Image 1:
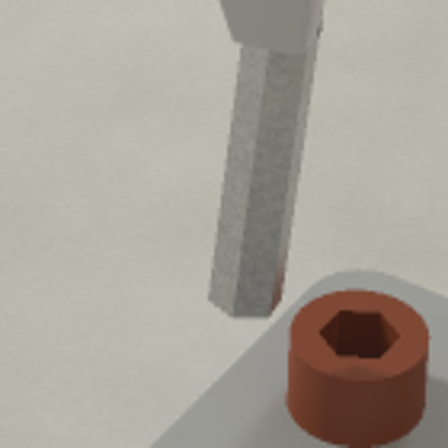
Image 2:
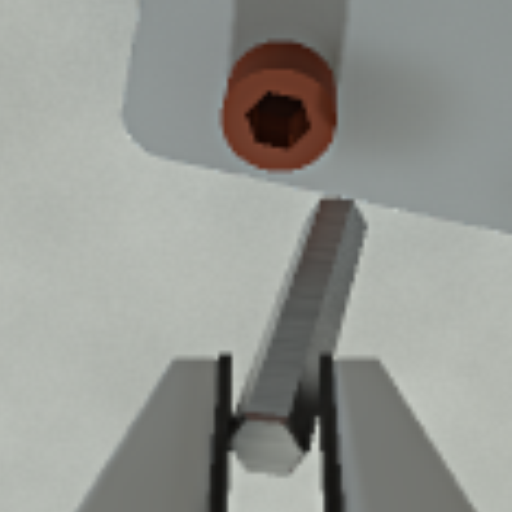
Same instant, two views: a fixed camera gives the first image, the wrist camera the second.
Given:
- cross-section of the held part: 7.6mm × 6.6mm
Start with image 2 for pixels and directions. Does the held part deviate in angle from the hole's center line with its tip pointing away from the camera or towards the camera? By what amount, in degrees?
away, 2°

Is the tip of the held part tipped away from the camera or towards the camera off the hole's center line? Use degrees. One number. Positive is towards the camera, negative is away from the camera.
-2

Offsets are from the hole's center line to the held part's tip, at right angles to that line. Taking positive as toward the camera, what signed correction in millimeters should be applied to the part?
+10 mm

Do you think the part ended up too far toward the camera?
No

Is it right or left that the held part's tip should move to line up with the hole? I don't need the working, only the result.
left

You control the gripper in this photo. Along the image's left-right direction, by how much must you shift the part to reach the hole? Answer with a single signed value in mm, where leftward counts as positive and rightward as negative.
+8 mm

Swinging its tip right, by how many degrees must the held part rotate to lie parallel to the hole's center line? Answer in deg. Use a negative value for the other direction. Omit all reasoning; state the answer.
-9

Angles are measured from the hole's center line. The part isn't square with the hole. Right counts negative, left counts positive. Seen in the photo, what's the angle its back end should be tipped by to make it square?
-9°

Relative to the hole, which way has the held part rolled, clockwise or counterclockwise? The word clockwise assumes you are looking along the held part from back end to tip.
counterclockwise
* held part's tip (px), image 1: [244, 303]
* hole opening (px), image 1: [359, 334]
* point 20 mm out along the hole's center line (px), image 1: [368, 181]
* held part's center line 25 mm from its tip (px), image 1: [274, 87]
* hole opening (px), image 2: [278, 121]
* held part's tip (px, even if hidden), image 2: [337, 220]
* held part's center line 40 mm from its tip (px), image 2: [270, 432]
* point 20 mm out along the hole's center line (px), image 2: [270, 201]
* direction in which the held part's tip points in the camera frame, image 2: [0.20, -0.35, 0.91]
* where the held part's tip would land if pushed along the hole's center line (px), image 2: [336, 192]
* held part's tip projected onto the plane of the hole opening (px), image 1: [242, 355]

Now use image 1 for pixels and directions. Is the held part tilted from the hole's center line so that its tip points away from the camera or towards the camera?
towards

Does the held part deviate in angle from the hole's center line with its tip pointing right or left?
left

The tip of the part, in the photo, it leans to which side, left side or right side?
left
